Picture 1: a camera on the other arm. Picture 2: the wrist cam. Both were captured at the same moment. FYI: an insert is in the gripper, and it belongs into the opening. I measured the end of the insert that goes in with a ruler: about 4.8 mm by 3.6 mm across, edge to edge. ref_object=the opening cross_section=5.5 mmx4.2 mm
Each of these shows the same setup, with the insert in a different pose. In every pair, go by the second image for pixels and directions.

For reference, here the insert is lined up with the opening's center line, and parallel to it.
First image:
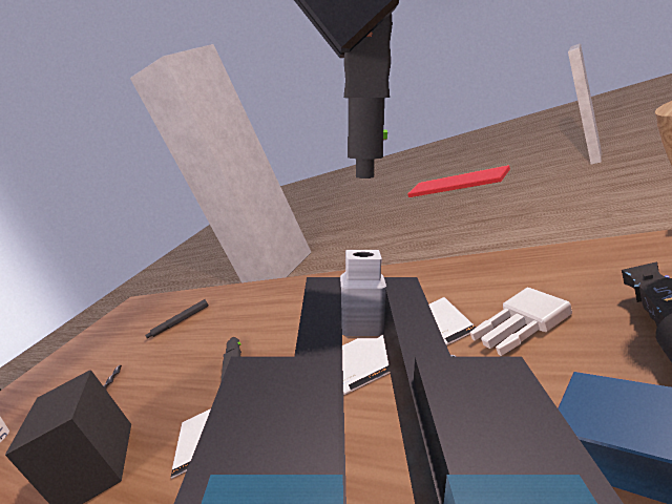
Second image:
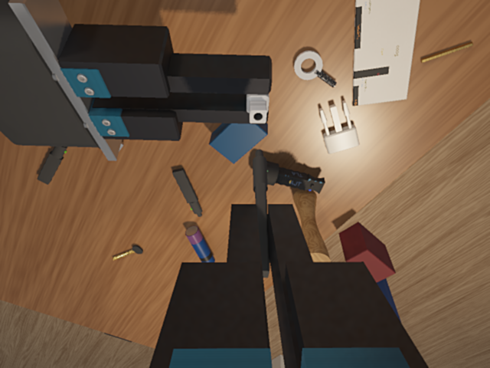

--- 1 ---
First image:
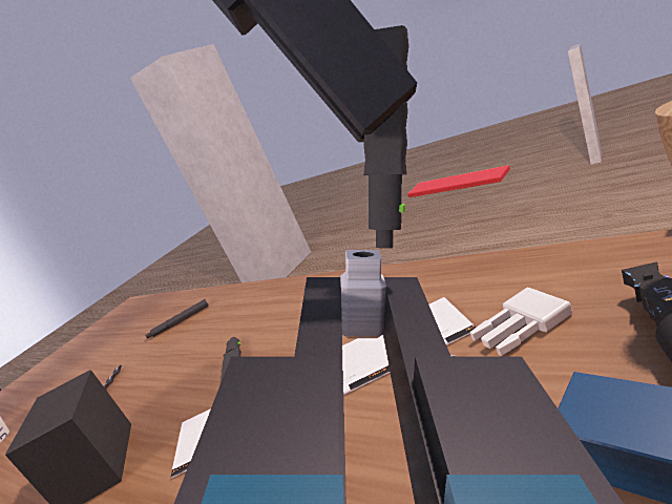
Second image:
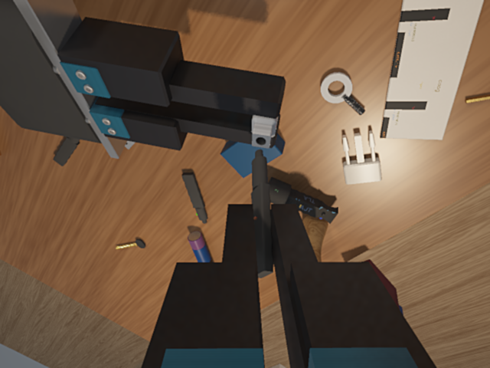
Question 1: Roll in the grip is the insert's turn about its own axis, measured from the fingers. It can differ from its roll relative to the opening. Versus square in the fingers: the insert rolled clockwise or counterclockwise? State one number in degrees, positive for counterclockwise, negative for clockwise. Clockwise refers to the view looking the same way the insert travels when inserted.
-23
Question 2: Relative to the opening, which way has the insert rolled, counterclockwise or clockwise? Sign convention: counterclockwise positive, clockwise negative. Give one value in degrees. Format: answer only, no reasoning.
-23
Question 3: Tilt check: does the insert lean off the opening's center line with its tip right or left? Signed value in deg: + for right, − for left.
-11
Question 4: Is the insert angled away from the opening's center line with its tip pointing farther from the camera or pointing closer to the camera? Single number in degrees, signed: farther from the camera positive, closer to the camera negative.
1
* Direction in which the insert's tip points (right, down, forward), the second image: [-0.01, -0.87, 0.49]
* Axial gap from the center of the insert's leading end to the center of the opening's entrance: 2 mm
